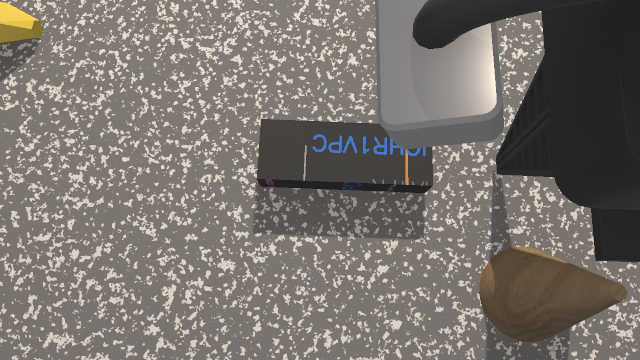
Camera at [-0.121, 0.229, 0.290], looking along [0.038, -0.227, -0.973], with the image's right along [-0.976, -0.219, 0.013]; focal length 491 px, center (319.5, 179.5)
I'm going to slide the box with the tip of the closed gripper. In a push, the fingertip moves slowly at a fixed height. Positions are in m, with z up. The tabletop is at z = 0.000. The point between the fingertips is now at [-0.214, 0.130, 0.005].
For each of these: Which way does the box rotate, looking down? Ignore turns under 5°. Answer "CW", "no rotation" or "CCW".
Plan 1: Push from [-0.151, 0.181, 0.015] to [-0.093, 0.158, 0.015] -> CW
